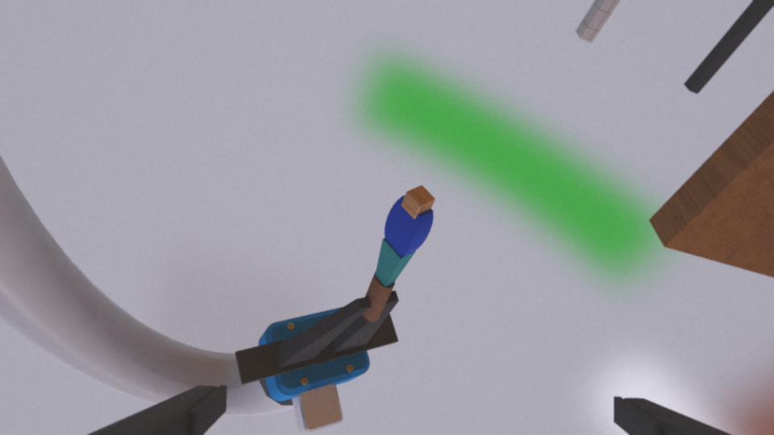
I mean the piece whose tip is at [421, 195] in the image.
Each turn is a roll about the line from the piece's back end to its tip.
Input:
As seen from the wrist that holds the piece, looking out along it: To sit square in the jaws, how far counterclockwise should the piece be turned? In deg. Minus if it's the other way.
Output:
15.9
